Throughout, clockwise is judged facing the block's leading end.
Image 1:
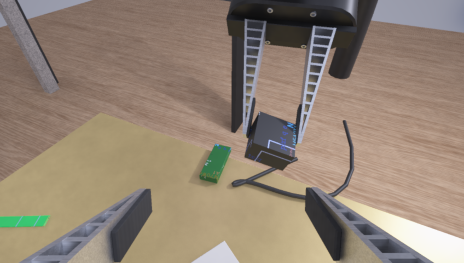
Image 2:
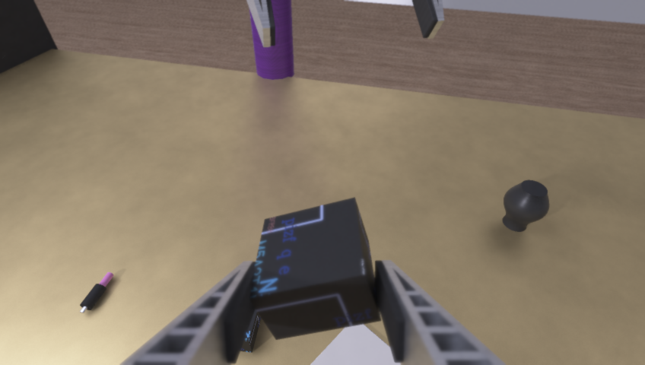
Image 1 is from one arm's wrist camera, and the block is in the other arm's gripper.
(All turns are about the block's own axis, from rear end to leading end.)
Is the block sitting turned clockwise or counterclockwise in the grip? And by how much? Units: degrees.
16° clockwise

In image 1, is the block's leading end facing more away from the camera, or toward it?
Toward
